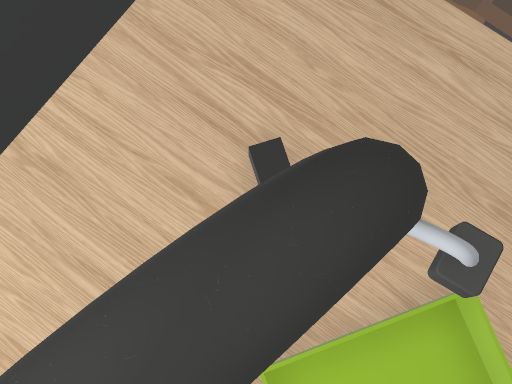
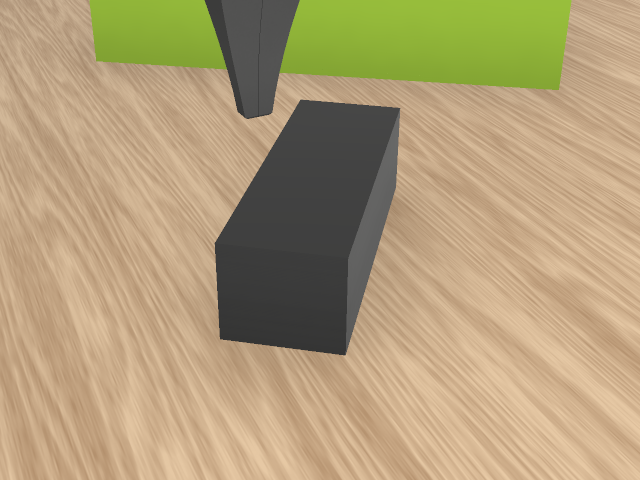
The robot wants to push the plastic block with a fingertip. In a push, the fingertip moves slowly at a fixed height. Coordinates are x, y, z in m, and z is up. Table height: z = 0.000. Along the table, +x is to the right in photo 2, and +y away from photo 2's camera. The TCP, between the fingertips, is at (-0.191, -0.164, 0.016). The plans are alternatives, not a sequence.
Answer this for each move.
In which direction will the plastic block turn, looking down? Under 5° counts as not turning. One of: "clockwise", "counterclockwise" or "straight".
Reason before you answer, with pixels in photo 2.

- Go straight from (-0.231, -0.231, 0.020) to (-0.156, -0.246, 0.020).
Center of mass: (320, 210)
Path: (114, 185) to (352, 209)
Looking along the push, its line passes 0.006 m right of the center of mass.
Pushing on the right turns it counterclockwise.
Answer: counterclockwise

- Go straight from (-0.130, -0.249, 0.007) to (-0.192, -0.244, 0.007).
Center of mass: (320, 210)
Path: (438, 251) to (235, 241)
Looking along the push, its line passes 0.008 m left of the center of mass.
Pushing on the left turns it clockwise.
Answer: clockwise

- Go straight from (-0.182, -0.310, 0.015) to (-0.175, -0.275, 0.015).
Center of mass: (320, 210)
Path: (254, 350) to (288, 274)
Looking along the push, its line passes 0.001 m left of the center of mass.
That leaves almost no lever to turn it.
Answer: straight

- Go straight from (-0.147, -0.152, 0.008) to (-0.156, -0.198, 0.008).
Center of mass: (320, 210)
Path: (369, 124) to (348, 176)
Looking along the push, its line passes 0.002 m left of the center of mass.
That leaves almost no lever to turn it.
Answer: straight

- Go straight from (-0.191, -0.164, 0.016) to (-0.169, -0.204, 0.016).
Center of mass: (320, 210)
Path: (255, 114) to (312, 160)
Looking along the push, its line passes 0.014 m left of the center of mass.
Pushing on the left turns it clockwise.
Answer: clockwise
